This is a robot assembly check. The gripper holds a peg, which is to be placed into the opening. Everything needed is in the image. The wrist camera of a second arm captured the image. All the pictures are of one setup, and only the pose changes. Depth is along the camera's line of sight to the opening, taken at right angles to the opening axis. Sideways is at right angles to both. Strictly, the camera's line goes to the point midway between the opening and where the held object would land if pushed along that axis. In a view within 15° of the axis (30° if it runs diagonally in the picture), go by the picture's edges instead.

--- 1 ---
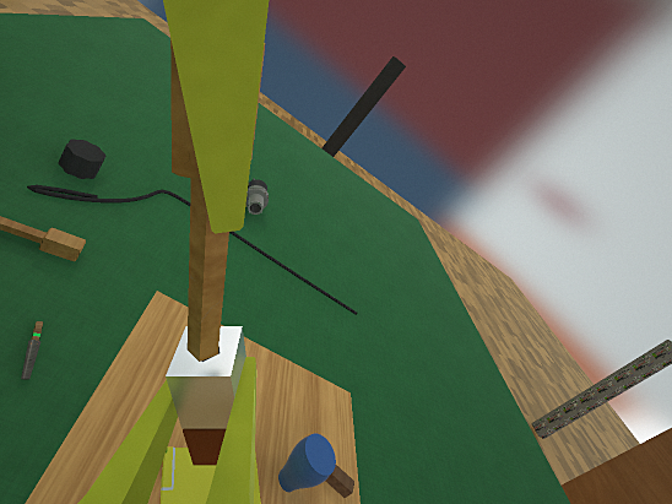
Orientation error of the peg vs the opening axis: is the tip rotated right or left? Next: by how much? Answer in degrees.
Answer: 9 deg left

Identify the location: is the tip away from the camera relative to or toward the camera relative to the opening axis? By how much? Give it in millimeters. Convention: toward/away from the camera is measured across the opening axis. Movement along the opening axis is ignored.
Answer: 6.3 mm toward

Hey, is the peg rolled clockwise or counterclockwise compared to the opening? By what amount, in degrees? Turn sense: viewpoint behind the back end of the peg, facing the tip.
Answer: 2 deg clockwise

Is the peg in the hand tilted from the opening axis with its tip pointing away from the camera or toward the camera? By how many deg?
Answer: 7 deg away
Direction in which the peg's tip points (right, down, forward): [-0.20, 0.83, 0.53]

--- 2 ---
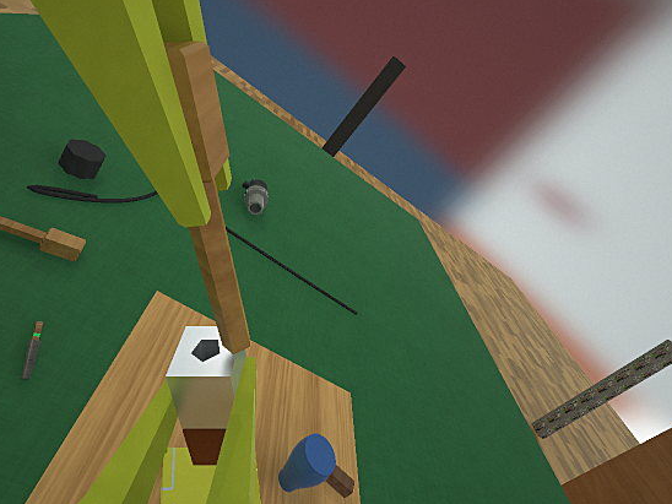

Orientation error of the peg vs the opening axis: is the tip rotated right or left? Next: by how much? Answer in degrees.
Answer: 4 deg right

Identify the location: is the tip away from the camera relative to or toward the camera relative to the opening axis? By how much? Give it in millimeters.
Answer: 3.9 mm toward

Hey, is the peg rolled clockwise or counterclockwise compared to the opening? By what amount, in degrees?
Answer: 5 deg clockwise

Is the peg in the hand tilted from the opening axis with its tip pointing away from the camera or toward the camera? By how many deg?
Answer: 1 deg away
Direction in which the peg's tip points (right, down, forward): [0.05, 0.84, 0.54]

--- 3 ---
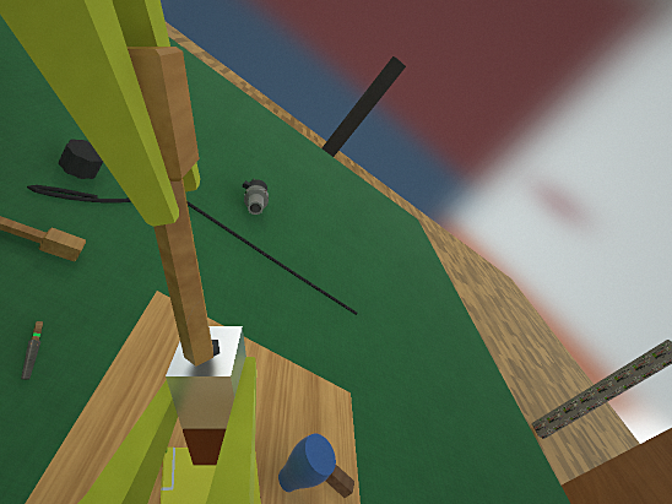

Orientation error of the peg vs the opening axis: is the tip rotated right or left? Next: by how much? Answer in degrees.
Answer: 1 deg left

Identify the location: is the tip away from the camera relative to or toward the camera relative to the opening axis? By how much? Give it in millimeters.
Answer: 3.7 mm toward

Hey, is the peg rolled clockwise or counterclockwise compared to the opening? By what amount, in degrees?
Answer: 0 deg

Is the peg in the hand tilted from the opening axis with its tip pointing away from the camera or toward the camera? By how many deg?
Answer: 2 deg toward
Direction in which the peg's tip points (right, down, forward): [0.00, 0.89, 0.46]

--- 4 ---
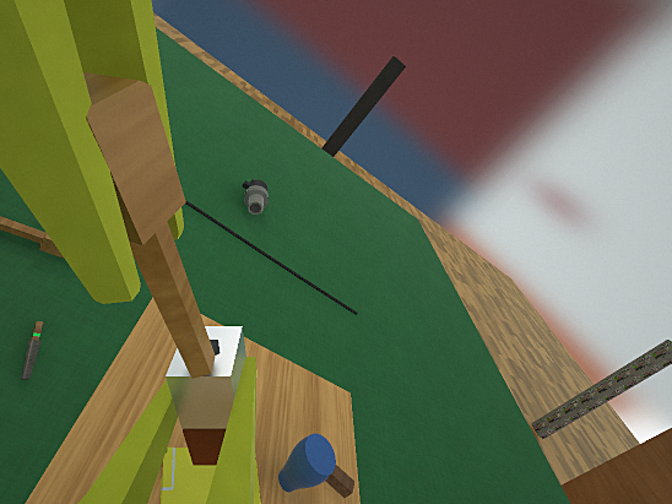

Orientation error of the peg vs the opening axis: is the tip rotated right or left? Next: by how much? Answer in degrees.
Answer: 5 deg right

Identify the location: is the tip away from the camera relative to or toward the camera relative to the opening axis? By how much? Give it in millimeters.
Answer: 5.8 mm toward

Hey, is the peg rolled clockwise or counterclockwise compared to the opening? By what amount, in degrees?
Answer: 20 deg clockwise

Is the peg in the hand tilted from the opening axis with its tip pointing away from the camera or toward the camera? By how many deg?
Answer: 10 deg away
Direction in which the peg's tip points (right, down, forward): [0.00, 0.75, 0.66]

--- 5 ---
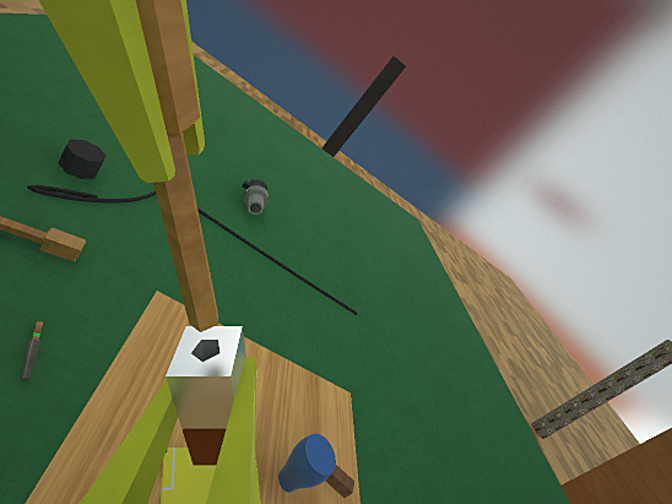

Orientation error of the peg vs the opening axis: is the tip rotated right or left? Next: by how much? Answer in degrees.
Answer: 1 deg right

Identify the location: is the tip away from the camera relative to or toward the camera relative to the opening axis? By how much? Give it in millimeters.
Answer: 0.6 mm toward

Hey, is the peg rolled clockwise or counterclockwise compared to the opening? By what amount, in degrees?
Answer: 3 deg clockwise

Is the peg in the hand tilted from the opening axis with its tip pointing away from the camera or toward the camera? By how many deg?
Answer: 0 deg
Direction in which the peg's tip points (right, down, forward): [0.01, 0.87, 0.49]

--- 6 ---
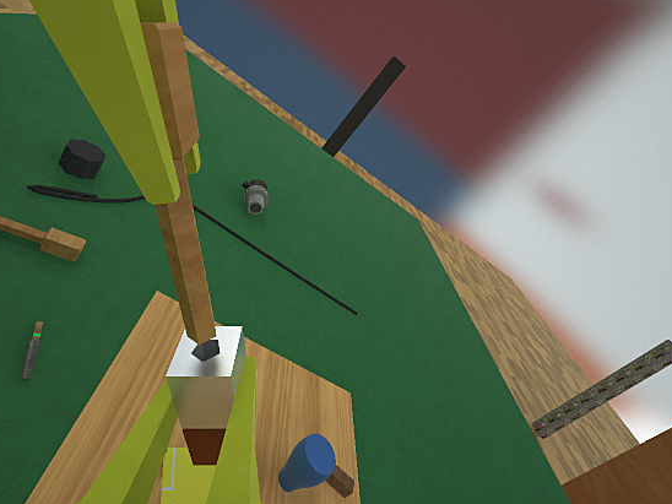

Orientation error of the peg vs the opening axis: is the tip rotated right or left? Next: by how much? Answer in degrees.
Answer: 0 deg

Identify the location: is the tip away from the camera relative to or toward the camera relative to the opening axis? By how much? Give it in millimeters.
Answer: 0.0 mm

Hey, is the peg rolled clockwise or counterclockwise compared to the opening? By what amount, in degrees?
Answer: 0 deg

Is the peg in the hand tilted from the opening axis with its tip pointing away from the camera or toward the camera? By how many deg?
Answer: 0 deg
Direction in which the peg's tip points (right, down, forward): [0.00, 0.87, 0.50]

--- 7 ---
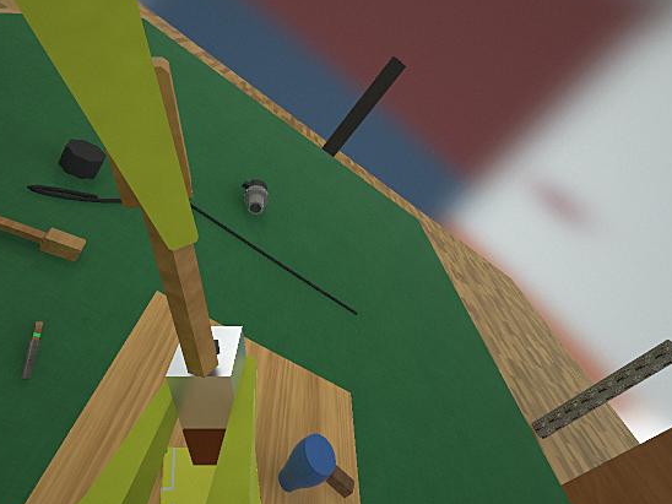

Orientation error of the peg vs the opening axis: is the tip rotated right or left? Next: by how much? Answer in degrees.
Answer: 1 deg right

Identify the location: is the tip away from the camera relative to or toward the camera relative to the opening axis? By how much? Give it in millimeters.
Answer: 6.6 mm toward

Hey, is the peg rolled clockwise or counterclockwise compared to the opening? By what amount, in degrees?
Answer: 19 deg counterclockwise

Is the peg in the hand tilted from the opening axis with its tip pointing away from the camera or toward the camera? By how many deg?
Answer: 2 deg away
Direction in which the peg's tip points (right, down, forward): [0.00, 0.85, 0.53]
